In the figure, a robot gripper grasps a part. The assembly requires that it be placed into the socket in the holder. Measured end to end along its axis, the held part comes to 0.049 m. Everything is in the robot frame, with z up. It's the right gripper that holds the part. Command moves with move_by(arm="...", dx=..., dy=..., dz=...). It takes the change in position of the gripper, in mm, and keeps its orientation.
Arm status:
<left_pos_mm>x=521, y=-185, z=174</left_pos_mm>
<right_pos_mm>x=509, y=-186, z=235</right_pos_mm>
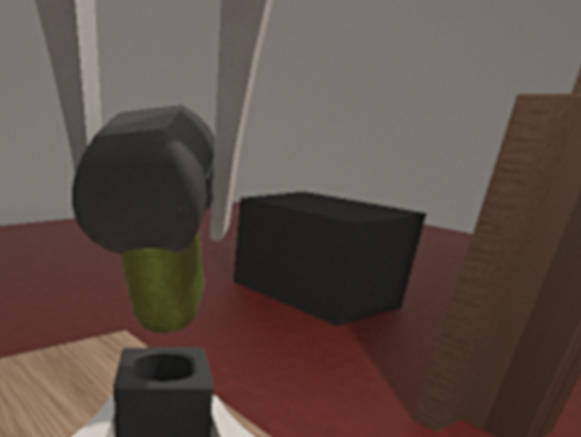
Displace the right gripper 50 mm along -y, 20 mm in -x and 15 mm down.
move_by(arm="right", dx=-20, dy=-50, dz=-15)
